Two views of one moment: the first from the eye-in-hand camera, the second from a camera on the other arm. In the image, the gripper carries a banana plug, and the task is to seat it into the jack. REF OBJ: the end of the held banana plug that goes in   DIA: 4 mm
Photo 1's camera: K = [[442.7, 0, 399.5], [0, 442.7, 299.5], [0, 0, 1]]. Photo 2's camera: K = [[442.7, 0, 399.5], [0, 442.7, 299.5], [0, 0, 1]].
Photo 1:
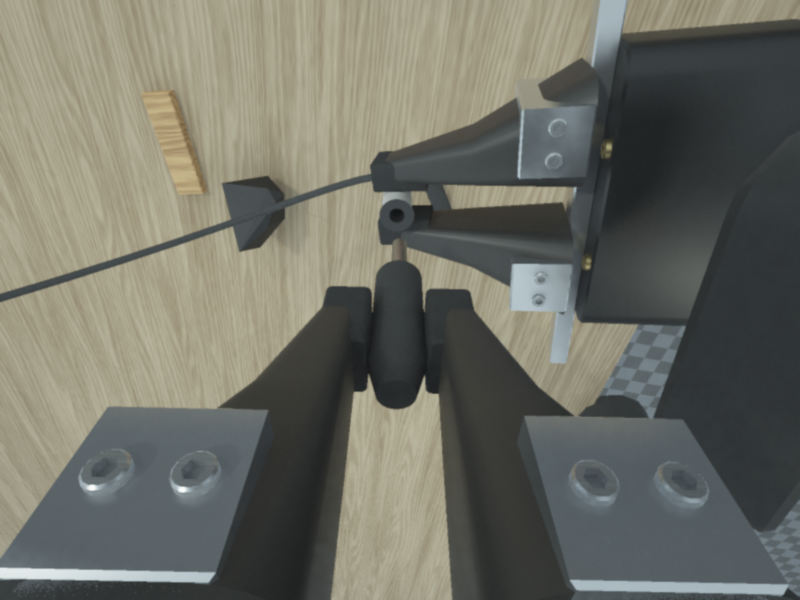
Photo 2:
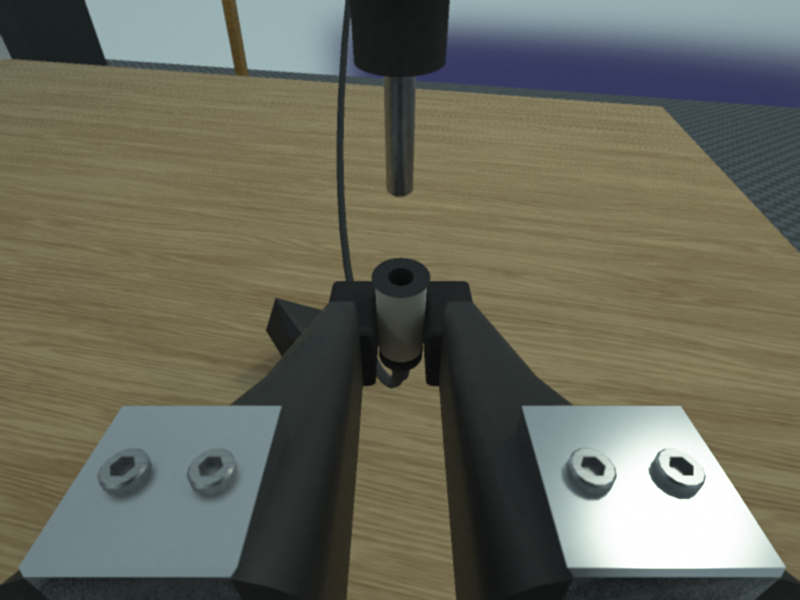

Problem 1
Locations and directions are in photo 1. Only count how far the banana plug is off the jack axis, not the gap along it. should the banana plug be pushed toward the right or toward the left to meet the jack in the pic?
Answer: toward the left
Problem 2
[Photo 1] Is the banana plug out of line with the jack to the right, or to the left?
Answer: right
